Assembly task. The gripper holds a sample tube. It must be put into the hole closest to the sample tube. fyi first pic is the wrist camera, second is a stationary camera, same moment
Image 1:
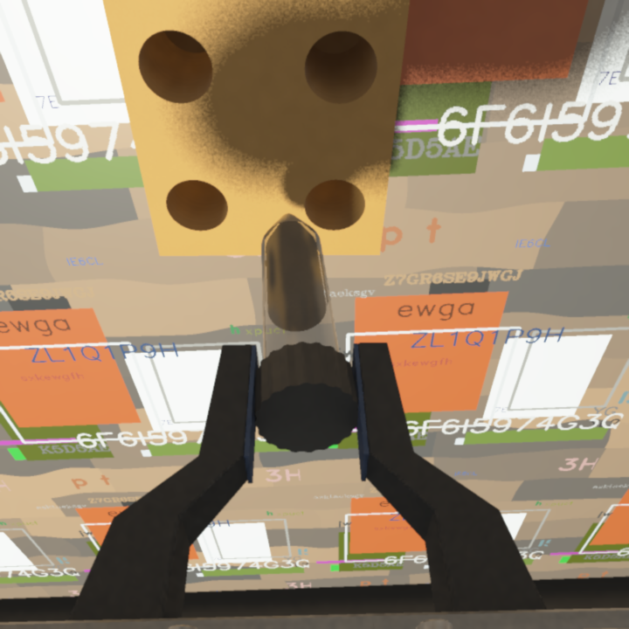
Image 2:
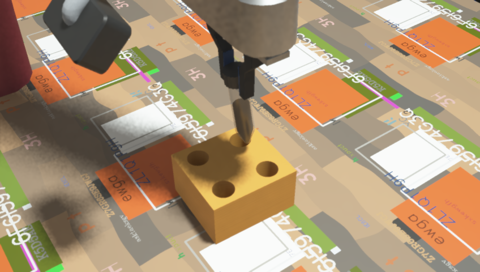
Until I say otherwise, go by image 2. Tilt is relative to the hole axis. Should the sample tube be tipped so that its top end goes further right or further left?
right
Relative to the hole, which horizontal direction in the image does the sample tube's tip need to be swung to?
Left
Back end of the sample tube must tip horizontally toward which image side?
Right
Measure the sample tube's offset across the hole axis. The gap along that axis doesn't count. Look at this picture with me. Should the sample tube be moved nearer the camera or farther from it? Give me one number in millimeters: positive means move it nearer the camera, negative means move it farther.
-14.2 mm
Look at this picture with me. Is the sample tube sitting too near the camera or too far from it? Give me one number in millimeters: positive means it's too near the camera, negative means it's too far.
+14.2 mm
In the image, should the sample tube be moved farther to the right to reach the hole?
No
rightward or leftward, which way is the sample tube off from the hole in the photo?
rightward
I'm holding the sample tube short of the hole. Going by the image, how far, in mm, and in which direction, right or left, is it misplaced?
6.6 mm, right
